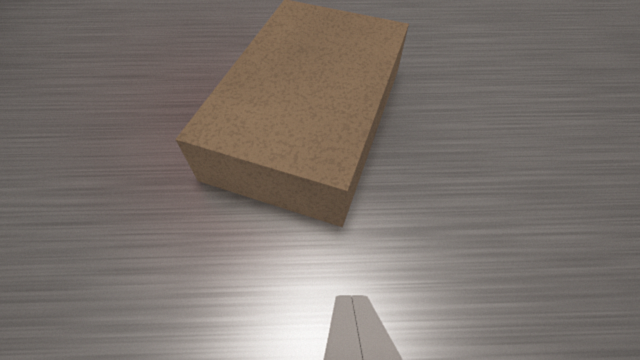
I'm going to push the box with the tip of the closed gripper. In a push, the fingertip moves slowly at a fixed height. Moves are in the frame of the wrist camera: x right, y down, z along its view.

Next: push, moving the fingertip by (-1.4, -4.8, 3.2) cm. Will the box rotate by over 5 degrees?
No.

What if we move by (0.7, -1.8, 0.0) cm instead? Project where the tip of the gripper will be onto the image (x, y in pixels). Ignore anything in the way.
(372, 244)

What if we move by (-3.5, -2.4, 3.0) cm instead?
(257, 216)
